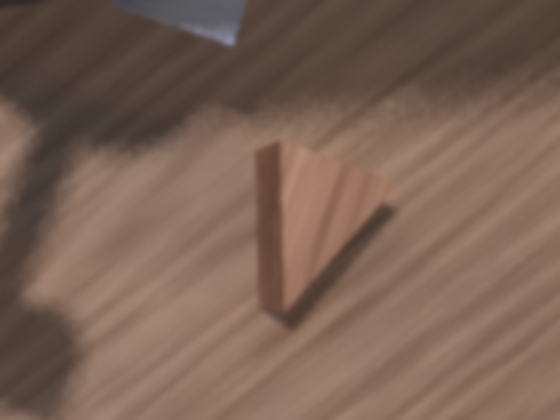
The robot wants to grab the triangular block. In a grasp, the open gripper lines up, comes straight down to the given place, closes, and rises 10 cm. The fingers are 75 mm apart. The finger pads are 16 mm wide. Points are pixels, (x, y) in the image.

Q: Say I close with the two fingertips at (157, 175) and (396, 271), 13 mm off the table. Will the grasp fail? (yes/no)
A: no
